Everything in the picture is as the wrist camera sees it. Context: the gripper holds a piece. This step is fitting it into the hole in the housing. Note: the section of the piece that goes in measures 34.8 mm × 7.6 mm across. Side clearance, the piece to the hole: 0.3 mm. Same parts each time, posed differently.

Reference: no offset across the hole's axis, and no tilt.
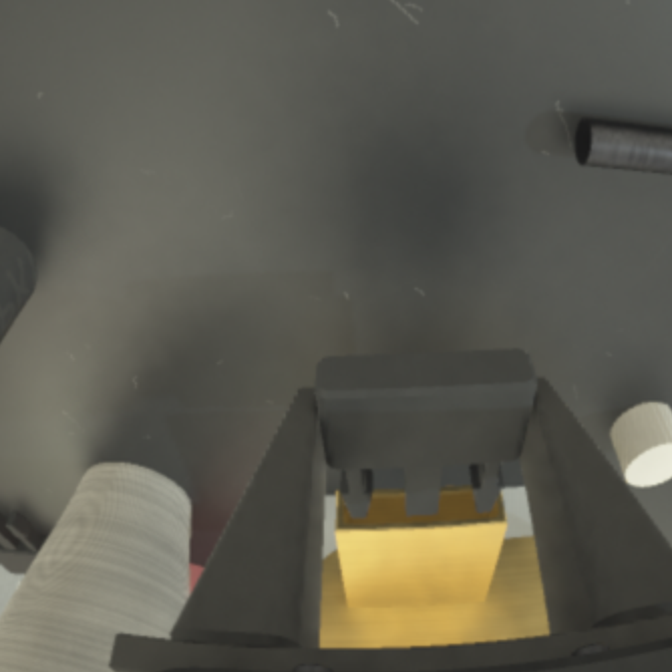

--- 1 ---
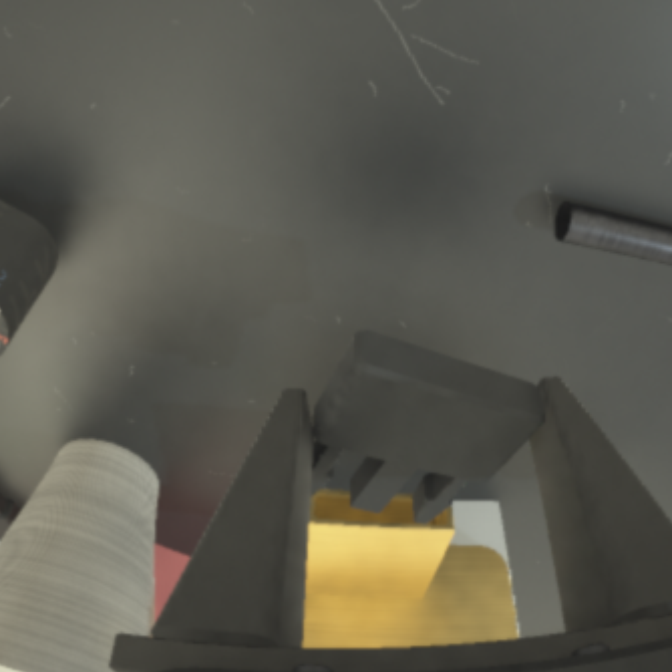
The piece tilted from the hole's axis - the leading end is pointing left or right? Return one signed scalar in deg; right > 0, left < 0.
-17
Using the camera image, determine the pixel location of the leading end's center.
(363,497)
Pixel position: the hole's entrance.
(381,509)
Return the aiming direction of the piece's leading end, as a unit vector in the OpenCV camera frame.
[-0.39, 0.73, 0.57]

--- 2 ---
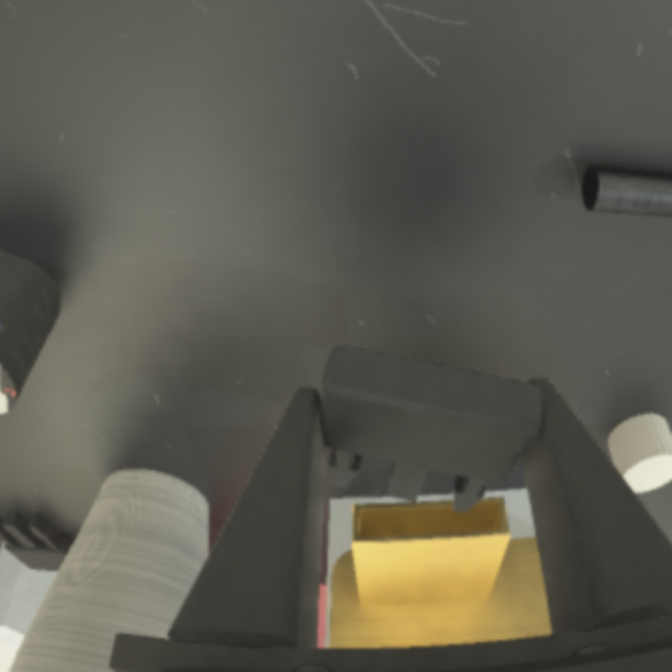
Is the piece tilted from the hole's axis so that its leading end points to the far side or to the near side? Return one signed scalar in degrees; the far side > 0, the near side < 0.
7
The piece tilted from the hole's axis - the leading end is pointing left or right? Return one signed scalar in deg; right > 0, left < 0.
-8
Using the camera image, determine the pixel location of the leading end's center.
(403,485)
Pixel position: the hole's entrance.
(430,519)
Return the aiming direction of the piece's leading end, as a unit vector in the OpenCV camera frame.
[-0.07, 0.67, 0.74]

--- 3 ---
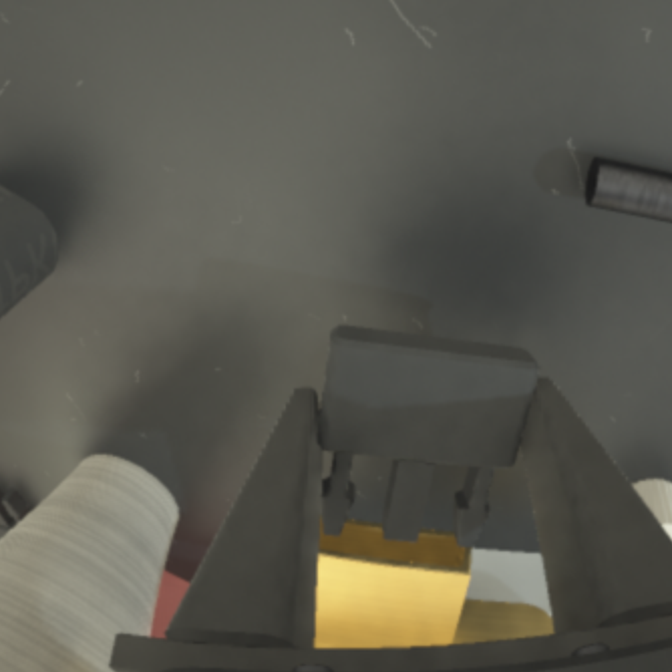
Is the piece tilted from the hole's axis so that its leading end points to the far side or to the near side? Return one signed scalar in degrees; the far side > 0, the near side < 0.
-18
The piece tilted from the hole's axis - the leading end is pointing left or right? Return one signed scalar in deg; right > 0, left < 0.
-6
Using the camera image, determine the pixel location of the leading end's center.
(398,531)
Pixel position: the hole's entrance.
(383,543)
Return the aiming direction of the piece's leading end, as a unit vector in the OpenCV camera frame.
[-0.14, 0.96, 0.24]

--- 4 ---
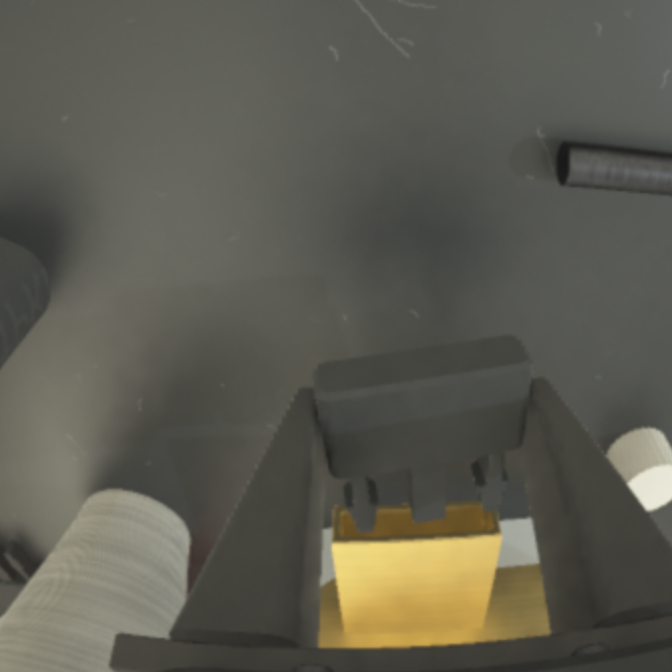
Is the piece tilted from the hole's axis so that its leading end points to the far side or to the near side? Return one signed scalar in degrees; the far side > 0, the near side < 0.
2
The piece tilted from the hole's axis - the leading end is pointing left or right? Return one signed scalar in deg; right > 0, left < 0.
2
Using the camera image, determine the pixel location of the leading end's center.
(426,509)
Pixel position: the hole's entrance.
(416,521)
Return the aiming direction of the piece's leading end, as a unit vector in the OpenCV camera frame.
[0.09, 0.84, 0.53]

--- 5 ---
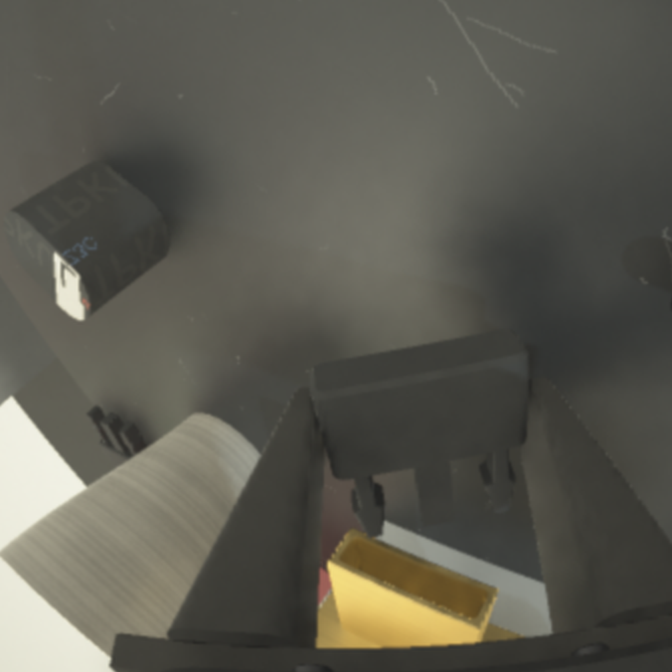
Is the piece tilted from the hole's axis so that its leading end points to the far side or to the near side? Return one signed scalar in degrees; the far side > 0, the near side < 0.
-8
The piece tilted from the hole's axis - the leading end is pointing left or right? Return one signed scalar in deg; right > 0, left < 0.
7
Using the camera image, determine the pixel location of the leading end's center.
(436,512)
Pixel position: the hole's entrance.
(412,576)
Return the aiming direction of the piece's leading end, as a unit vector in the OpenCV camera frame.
[0.16, 0.86, 0.48]

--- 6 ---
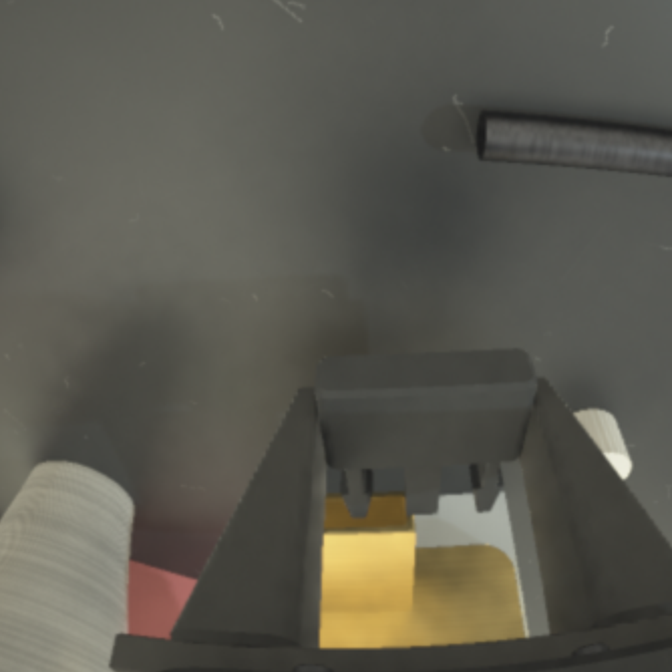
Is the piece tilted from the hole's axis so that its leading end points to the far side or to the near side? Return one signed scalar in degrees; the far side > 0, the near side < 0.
0
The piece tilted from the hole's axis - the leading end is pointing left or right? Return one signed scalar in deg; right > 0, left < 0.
0
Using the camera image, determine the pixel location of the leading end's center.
(420,502)
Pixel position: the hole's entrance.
(327,512)
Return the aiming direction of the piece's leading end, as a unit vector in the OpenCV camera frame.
[0.05, 0.79, 0.61]
